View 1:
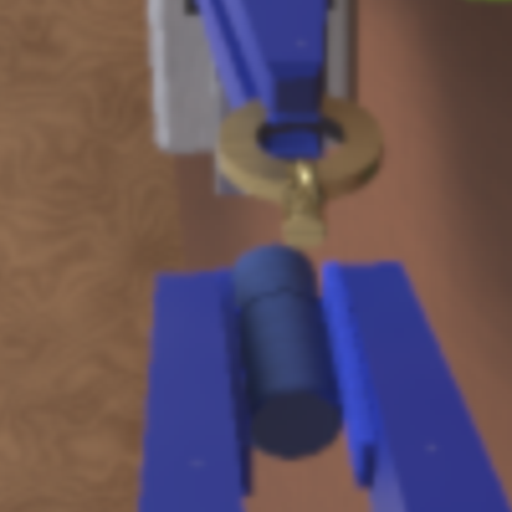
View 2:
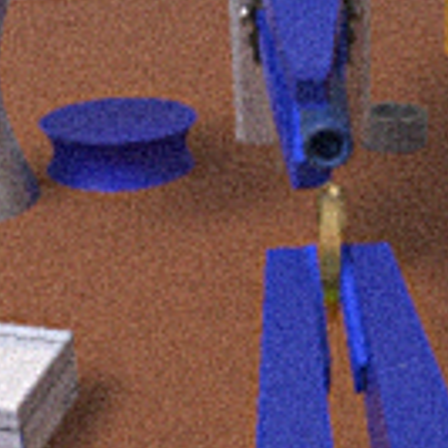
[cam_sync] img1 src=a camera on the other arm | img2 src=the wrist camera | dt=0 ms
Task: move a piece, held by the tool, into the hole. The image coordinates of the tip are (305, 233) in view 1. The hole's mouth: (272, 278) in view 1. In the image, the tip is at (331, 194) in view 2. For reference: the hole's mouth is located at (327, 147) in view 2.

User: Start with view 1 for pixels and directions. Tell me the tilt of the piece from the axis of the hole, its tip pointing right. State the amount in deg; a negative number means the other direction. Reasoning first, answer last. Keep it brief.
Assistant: Tip at (305, 233)
20 mm back along its center line: (299, 134)
If it were straight, that would be at (287, 141)
The difference has a component of 13.7 px right
At about 8.14 px/mm, that's 13.7 / 8.14 = 1.7 mm
Its tail end leans asin(1.7 / 20) = 5° that way, so its tip points left
Final answer: -5
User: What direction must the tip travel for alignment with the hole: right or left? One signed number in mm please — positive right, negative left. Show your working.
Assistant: Tip at (305, 233), hole at (272, 278)
Gap along the axis ≈ 8.6 mm
Pushed straight in, it lands at (314, 277)
Its miss has a component of 40.8 px right
Scale that way ≈ 9.33 px/mm
Offset = 40.8 / 9.33 = 4.4 mm
Final answer: -4.4
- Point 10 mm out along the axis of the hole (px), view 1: (264, 226)
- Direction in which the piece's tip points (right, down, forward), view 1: [-0.12, 0.58, -0.81]
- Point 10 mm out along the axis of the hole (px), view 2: (330, 175)
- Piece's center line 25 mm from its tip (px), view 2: (329, 289)
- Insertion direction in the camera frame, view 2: [0.12, -0.48, 0.87]
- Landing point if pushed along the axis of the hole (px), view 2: (329, 170)
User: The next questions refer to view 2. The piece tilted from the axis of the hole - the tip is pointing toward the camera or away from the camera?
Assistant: Toward
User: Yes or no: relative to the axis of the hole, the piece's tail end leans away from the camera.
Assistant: Yes
